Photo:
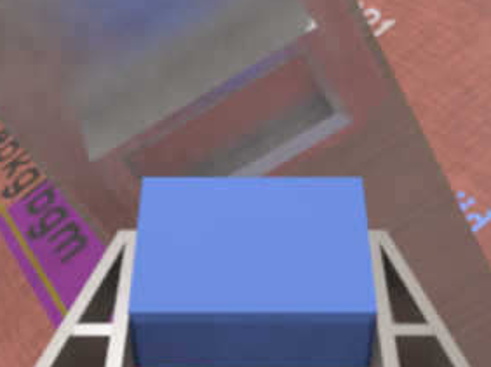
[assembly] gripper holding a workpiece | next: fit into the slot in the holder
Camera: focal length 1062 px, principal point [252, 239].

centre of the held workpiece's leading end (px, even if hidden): [252, 201]
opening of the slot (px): [233, 142]
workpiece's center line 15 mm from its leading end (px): [252, 269]
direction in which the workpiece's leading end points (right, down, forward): [0.00, -0.68, 0.73]
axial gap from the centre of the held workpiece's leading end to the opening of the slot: 21.4 mm
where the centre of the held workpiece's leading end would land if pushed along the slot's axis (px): [222, 131]
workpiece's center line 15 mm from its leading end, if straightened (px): [277, 260]

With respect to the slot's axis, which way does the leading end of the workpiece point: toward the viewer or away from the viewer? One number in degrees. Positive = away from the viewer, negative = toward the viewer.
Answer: -1

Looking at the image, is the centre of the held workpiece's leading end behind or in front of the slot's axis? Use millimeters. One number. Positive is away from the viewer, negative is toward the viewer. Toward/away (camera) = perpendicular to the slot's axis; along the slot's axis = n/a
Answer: -3.1

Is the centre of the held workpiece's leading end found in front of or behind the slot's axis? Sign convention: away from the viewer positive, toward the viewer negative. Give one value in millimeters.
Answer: -3.1

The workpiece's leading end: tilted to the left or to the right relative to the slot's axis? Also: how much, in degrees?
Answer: right, 15°

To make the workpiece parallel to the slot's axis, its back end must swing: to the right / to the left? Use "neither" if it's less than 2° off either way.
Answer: right

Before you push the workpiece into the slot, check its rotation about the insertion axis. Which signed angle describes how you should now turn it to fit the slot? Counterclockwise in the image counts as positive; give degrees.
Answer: +27°

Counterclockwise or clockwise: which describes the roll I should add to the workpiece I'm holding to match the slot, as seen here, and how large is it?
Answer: Counterclockwise, 27°.
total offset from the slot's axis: 3.3 mm
